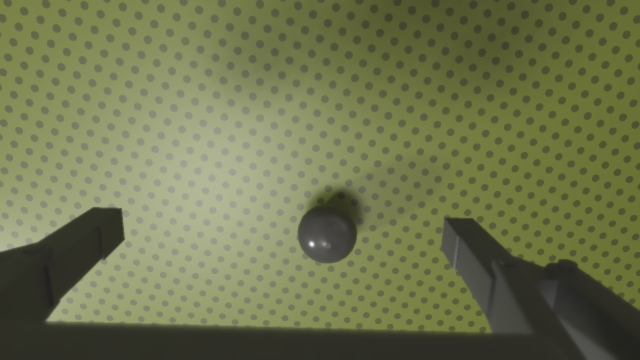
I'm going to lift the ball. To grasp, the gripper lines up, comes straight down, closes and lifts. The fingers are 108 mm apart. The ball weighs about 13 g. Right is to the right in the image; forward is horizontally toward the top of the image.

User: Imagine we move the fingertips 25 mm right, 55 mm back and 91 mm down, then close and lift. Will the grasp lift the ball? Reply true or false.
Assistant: false

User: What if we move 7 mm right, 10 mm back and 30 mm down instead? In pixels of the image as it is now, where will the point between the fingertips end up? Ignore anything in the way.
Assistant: [306, 223]

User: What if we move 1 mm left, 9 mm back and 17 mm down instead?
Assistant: [284, 233]

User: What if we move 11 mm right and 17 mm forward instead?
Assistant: [314, 181]
